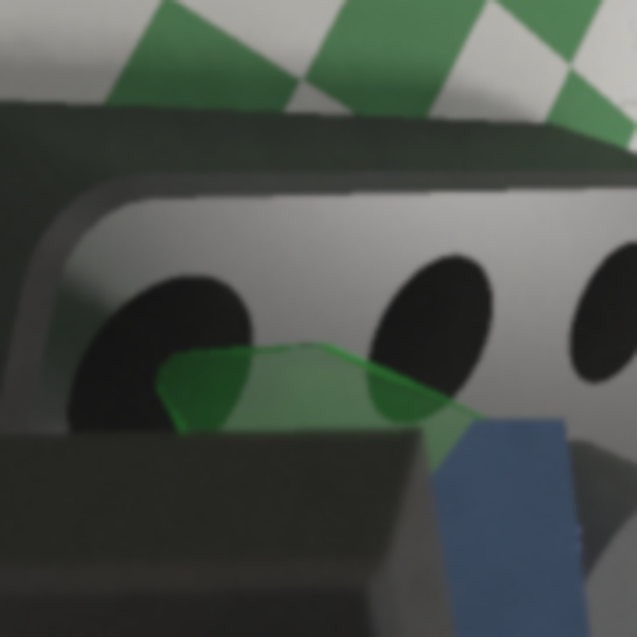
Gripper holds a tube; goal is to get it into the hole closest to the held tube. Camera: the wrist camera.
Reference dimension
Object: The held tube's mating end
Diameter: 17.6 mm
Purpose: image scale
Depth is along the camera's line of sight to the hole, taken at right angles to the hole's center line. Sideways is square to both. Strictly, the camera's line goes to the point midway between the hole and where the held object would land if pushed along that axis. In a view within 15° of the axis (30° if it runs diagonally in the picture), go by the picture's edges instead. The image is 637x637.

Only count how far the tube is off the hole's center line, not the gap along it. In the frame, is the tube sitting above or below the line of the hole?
Above
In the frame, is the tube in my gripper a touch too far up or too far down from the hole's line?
up
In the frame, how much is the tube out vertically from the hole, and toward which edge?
0.7 mm, toward the top edge
